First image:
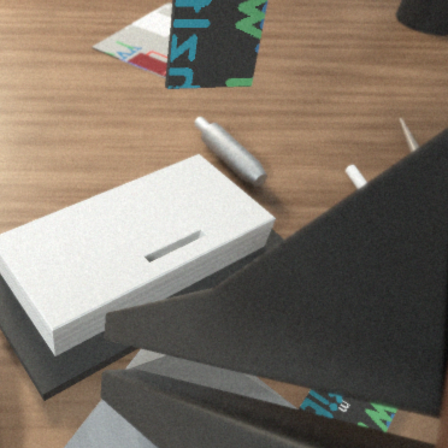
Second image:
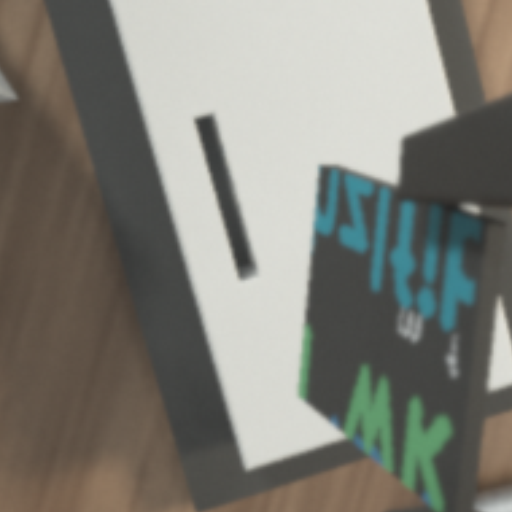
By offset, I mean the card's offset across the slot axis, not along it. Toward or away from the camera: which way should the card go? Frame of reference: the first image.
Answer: Toward the camera

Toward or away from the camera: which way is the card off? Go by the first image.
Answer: Away from the camera

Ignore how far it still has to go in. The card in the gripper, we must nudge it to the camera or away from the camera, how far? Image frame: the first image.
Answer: To the camera, 6.3 mm.

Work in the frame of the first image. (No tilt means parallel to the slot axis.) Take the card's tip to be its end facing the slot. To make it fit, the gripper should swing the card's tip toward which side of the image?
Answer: Left

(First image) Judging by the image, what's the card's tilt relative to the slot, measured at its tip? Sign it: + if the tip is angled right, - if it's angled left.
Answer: 3.8°

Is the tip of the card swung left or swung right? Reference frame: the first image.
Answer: It's swung right.

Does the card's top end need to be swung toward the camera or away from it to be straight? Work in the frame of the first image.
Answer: The top end needs to be swung toward the camera.

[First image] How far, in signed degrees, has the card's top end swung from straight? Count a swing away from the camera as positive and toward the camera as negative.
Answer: +15.4°

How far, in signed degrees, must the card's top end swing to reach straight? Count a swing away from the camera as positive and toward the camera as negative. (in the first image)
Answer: -15.4°
